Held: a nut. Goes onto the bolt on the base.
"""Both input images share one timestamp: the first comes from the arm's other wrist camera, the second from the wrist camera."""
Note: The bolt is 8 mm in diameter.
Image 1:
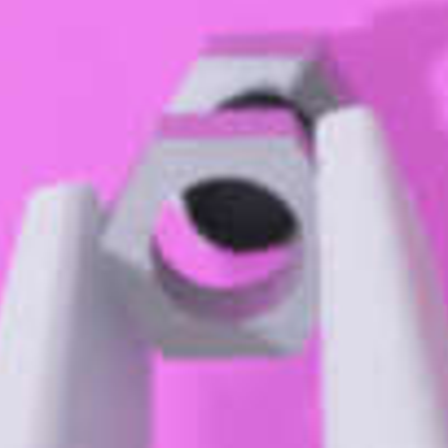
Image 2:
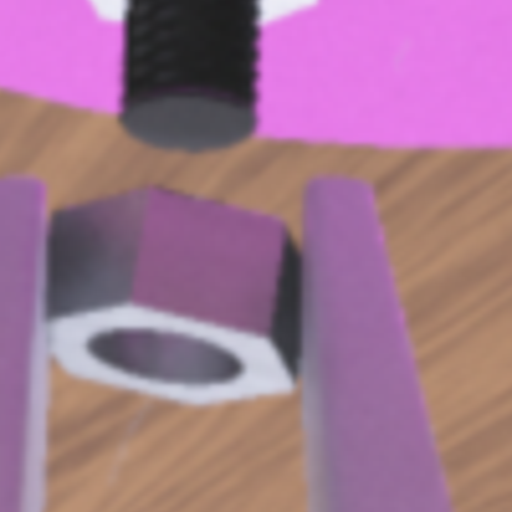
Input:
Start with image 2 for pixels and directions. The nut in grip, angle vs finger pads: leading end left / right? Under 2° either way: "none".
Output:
Right

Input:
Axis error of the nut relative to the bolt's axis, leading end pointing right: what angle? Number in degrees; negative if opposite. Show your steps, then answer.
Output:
Leading end at (184, 239)
10 mm back along its center line: (155, 414)
If it were straight, that would be at (177, 416)
The difference has a component of 22.1 px left
At about 19.11 px/mm, that's 22.1 / 19.11 = 1.2 mm
Its rear end leans asin(1.2 / 10) = 7° that way, so its leading end points right
Answer: 7

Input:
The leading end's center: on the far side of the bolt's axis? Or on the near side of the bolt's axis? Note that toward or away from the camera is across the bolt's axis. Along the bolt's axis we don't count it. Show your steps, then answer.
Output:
Image 2: leading end at (184, 239), bolt at (188, 125)
Image 1: leading end at (227, 216), bolt at (243, 197)
Let g be the gap along the axis, d the offset away from image 2's camera, and s the offset to the right in image 2
s ≈ 0.0 mm
In image 2 it looks 6.1 mm out along the axis: 0.91 g + 0.42 d = 6.1
In image 1 it looks 1.4 mm out along the axis: 0.32 g - 0.78 d + 0.54 s = 1.4
Solving: g = 6.3 mm, d = 0.8 mm
Answer: Far side
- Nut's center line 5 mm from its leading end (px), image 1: (227, 241)
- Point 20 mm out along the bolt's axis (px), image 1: (203, 310)
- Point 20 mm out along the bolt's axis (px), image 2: (174, 478)
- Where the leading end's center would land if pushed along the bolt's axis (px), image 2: (188, 131)
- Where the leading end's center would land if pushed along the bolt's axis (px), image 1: (238, 184)

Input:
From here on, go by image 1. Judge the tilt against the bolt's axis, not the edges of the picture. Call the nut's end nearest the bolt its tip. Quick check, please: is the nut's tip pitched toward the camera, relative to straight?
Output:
No

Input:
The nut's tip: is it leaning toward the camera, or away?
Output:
away
